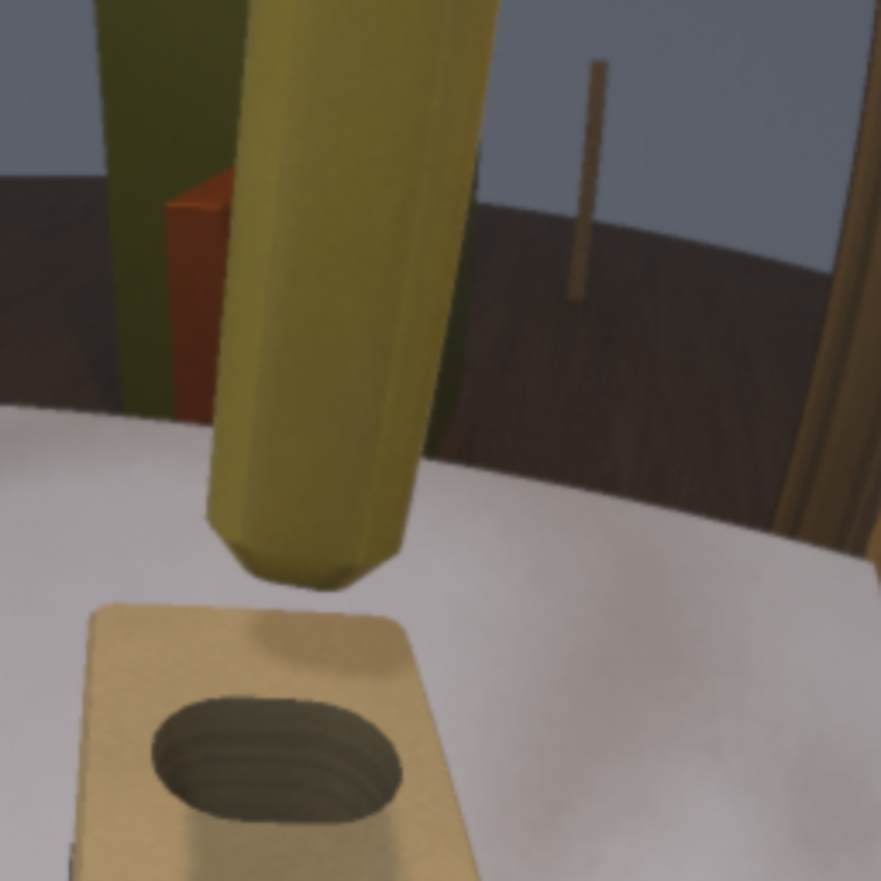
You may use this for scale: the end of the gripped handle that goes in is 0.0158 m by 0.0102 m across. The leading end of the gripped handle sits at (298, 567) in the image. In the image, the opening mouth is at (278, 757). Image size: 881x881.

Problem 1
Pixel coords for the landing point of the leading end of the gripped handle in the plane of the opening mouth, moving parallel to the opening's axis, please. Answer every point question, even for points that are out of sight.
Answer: (278, 691)
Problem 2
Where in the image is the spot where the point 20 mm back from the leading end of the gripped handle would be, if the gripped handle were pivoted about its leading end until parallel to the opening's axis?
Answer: (332, 335)
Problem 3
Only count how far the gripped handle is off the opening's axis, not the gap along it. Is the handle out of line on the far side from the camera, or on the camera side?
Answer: On the far side from the camera, 8.7 mm.
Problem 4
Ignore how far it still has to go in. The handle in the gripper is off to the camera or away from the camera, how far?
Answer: Away from the camera, 8.7 mm.
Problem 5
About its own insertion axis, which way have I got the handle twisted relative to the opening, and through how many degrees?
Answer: Clockwise, through 14 degrees.
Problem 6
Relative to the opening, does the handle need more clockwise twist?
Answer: No.
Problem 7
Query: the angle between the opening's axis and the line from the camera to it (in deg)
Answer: 49
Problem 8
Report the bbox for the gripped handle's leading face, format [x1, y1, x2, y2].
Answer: [240, 545, 355, 591]
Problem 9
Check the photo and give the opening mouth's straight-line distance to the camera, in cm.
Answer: 8.9 cm
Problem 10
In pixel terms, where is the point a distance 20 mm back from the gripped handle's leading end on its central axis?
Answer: (331, 335)
